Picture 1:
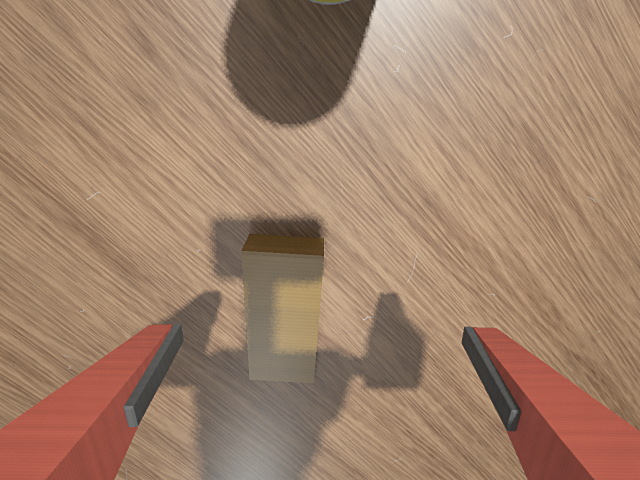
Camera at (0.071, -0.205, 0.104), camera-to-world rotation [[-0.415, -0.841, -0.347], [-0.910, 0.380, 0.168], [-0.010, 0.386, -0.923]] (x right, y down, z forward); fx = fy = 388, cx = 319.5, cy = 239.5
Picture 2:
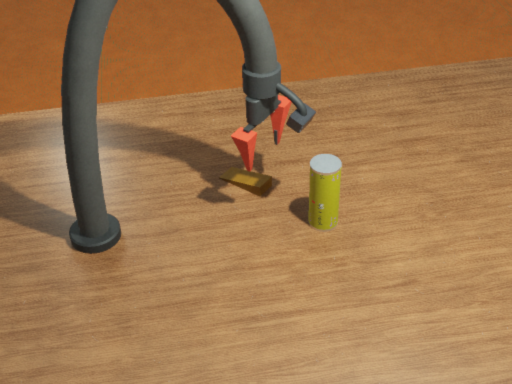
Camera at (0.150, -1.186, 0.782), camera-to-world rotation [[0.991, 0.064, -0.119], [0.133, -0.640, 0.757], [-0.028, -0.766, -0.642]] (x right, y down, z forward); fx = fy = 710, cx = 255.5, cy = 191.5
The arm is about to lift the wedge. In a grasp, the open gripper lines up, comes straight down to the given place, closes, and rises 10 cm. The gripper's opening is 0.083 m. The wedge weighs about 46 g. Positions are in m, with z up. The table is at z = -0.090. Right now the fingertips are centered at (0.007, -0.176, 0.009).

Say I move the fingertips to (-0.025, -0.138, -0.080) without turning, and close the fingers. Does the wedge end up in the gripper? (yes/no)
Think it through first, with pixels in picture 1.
Open fingertips: (210, 302) and (359, 303)
Their height above the table: 0.010 m
Way in: clear.
The fingers overlap it by 0.007 m from their tips.
Width at the pads: 0.040 m
Once gripped, the pads press on it head-on.
Weight: about 46 g
Center of mass: (283, 301), 0.000 m horizontally from the middle of where it's gripped
The pads can hold that.
Answer: yes
